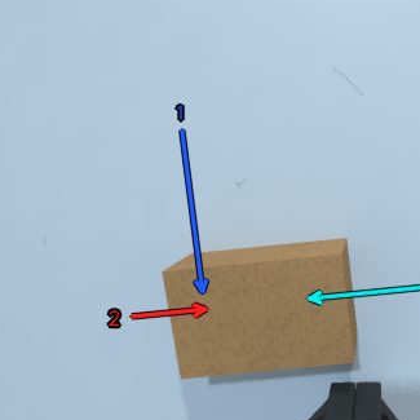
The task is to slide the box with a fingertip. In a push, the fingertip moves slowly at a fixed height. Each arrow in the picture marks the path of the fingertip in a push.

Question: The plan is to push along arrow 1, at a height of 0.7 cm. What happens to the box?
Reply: It slides, and turns counterclockwise by about 20° (seen from above).
